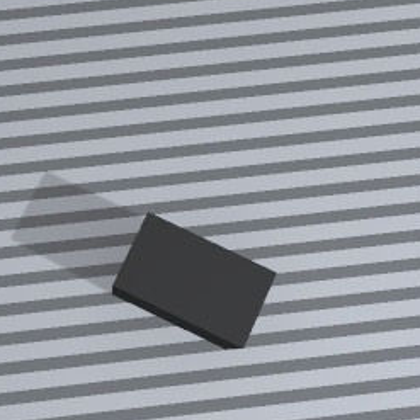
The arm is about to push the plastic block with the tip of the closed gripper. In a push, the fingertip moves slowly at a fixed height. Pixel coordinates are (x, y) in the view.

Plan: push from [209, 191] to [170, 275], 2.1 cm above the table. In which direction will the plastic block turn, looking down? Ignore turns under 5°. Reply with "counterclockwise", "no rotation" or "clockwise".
counterclockwise
